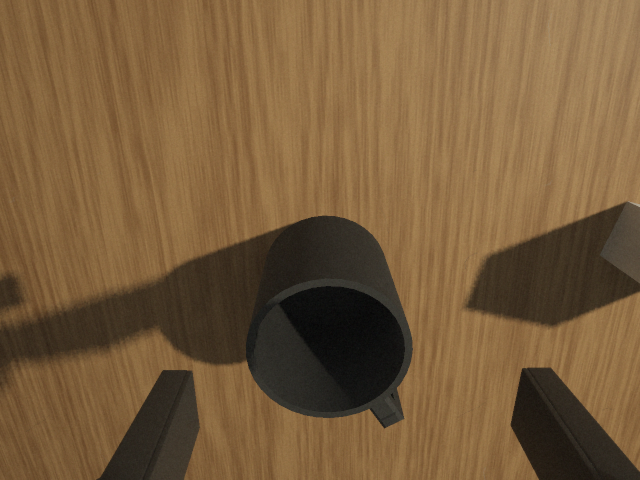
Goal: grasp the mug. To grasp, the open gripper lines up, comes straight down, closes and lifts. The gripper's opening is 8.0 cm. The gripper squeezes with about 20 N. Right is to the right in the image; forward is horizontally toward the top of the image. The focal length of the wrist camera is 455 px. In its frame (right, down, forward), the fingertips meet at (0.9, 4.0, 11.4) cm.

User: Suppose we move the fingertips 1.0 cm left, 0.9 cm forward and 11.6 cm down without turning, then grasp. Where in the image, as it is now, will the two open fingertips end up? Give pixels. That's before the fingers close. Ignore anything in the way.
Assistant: (232, 214) and (398, 213)

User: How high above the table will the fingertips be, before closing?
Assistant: 4.1 cm

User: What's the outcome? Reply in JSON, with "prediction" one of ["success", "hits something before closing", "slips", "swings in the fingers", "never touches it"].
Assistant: {"prediction": "never touches it"}

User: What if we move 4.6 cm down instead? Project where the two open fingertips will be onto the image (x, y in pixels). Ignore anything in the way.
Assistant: (228, 305) and (461, 304)

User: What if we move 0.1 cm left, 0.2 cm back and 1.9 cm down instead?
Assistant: (209, 360) and (484, 358)

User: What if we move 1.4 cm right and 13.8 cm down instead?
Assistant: (285, 216) and (436, 216)

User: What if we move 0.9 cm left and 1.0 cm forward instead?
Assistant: (155, 367) and (485, 365)

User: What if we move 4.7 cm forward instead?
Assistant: (175, 223) and (553, 221)

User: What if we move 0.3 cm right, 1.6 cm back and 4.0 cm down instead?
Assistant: (238, 352) and (469, 351)
